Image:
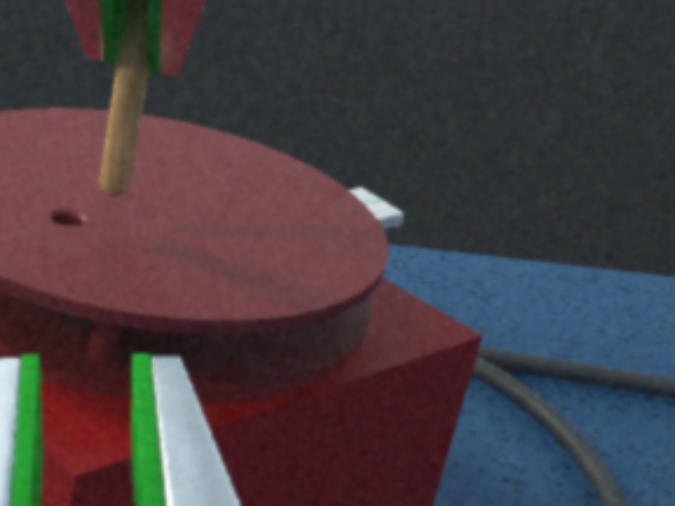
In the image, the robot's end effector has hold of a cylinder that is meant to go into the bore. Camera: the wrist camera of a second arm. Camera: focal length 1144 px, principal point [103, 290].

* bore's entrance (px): [68, 217]
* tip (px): [112, 195]
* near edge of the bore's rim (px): [66, 224]
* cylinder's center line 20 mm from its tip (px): [128, 95]
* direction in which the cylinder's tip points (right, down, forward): [-0.14, 0.87, 0.46]
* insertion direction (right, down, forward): [-0.14, 0.87, 0.46]
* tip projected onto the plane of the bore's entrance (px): [108, 225]

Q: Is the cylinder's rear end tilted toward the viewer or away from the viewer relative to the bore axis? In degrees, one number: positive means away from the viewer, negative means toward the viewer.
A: 0

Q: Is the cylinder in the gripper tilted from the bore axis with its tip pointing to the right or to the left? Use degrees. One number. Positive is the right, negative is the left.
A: 0
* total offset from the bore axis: 8 mm
